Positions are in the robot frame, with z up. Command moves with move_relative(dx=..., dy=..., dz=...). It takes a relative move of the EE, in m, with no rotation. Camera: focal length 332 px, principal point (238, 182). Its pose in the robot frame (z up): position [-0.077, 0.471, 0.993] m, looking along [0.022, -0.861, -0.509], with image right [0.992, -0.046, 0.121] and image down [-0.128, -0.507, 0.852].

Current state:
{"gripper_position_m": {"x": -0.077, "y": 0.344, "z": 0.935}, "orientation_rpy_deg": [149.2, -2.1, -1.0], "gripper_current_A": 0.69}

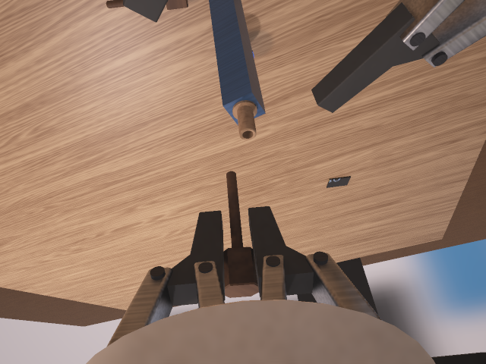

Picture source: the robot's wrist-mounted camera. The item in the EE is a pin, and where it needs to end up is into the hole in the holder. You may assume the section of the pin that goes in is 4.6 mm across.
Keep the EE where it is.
move_relative(dx=0.000, dy=0.000, dz=0.000)

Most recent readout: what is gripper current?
0.69 A

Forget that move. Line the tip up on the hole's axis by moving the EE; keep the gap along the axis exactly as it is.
move_relative(dx=0.009, dy=0.013, dz=-0.001)
